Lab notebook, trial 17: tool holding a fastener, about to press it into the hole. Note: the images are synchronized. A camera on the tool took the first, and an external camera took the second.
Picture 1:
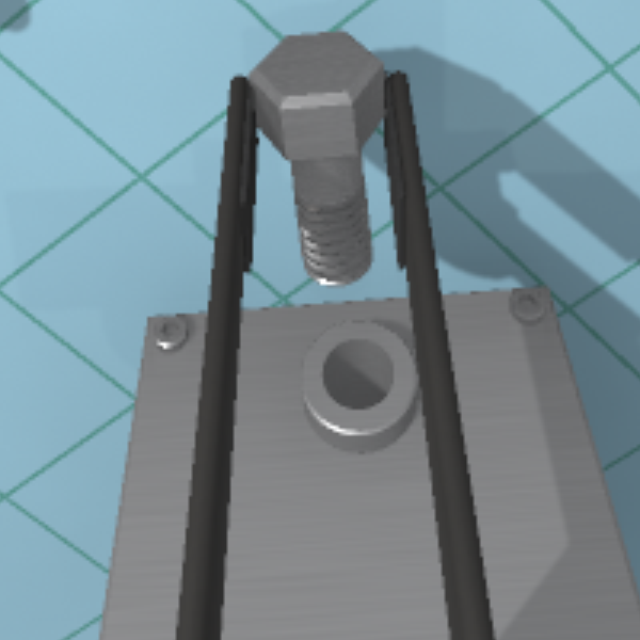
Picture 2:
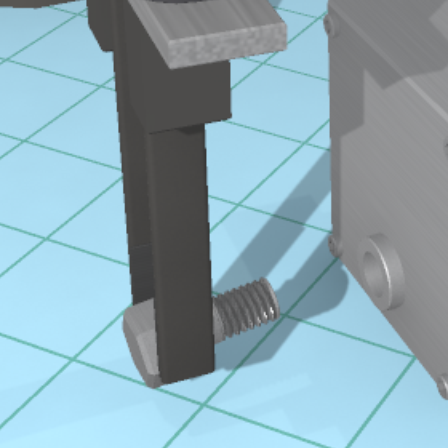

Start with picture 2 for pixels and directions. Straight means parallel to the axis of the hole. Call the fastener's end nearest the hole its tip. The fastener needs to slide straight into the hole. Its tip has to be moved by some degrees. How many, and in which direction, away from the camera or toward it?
2 degrees, away from the camera.
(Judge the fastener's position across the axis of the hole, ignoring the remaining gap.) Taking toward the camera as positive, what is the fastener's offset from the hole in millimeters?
3.5 mm
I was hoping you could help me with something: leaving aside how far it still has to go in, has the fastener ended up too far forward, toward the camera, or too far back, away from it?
forward
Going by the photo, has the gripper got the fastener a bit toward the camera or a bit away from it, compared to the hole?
A bit toward the camera, 3.5 mm.
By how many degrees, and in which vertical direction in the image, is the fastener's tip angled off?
5° up
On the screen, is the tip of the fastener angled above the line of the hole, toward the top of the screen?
Yes
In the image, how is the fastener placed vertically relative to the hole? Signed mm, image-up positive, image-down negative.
+1.8 mm
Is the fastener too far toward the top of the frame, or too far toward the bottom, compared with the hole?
Too far toward the top
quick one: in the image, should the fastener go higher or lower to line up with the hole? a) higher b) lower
b
